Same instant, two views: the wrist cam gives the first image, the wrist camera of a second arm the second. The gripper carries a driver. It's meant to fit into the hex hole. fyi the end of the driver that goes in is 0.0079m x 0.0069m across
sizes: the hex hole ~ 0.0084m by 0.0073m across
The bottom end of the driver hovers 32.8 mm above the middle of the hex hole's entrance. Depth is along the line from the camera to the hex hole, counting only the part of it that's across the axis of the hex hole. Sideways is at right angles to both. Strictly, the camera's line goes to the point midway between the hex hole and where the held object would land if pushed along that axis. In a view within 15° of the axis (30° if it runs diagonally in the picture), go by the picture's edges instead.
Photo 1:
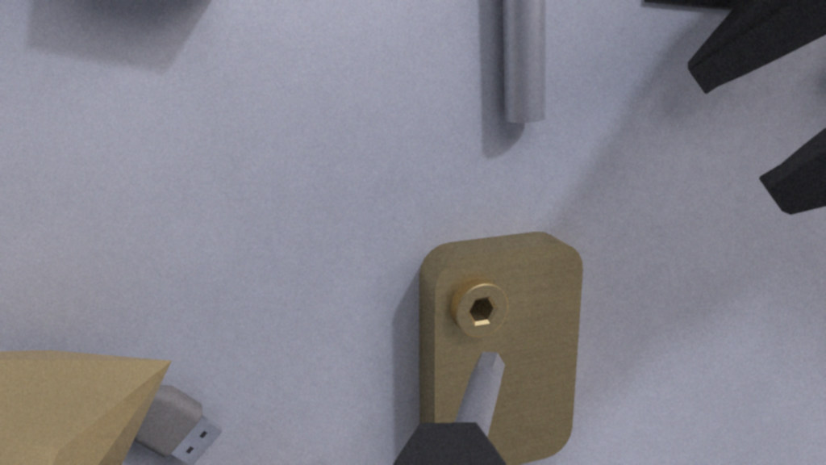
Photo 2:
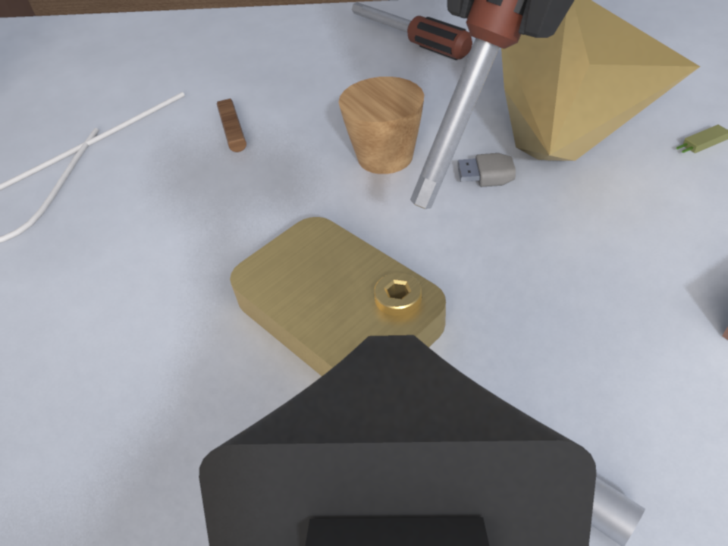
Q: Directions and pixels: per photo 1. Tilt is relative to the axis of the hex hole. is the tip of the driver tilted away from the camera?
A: yes
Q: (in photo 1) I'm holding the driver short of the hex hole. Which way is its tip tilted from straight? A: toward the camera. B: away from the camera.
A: B
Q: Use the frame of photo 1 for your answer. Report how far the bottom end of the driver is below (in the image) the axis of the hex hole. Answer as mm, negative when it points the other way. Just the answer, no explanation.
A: 10
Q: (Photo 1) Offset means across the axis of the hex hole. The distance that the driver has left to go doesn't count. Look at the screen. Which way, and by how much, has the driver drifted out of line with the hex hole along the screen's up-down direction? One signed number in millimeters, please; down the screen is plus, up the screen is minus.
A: +10 mm
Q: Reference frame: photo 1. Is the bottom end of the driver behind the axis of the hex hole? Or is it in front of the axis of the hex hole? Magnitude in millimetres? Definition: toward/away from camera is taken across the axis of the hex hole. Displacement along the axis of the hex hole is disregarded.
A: in front, 9 mm
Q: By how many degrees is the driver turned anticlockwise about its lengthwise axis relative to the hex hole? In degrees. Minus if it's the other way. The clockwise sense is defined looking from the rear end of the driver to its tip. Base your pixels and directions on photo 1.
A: 2
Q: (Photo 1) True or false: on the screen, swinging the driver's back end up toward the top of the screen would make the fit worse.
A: False
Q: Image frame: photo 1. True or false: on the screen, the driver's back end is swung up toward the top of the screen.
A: False
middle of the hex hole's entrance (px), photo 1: [482, 311]
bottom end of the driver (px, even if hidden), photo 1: [490, 363]
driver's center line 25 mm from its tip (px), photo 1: [477, 407]
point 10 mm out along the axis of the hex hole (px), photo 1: [497, 323]
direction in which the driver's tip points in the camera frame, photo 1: [0.22, -0.26, 0.94]
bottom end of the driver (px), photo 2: [420, 204]
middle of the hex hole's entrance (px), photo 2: [397, 289]
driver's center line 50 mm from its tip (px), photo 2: [480, 60]
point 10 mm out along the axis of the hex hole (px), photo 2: [396, 271]
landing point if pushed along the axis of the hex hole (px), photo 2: [421, 270]
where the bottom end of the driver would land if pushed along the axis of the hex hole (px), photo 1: [443, 316]
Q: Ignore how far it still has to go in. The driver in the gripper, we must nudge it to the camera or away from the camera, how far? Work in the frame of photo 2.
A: To the camera, 10 mm.
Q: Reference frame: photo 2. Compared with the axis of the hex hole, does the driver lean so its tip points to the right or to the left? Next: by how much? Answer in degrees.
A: left, 24 degrees
